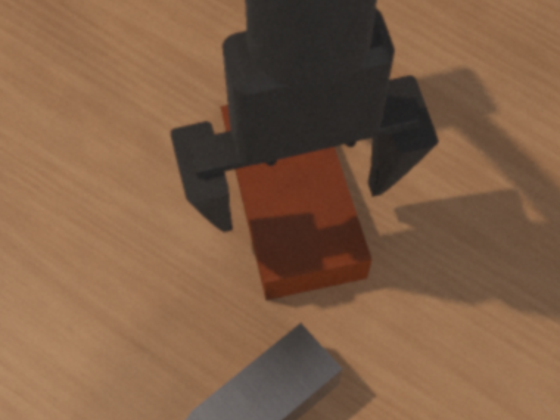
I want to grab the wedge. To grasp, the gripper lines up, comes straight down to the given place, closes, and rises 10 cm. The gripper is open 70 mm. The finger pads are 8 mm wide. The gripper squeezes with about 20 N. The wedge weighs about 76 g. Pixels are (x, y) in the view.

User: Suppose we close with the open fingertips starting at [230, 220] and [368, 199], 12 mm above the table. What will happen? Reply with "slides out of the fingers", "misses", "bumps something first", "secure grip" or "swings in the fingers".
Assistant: secure grip
